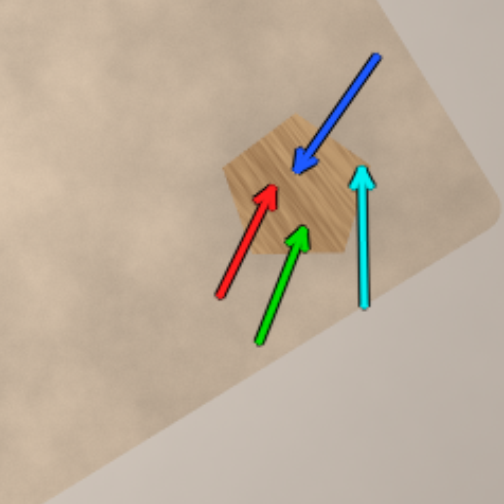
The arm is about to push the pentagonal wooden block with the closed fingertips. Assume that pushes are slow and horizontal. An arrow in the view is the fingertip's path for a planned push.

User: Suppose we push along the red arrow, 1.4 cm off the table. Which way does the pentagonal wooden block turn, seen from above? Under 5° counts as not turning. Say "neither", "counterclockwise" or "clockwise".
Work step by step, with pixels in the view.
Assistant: The push goes from [219, 295] to [272, 188].
In the view, it goes mostly up.
The center of mass is at [296, 191].
The push's line passes left of the center of mass.
Pushing up, left of the center of mass, turns it clockwise.
Answer: clockwise
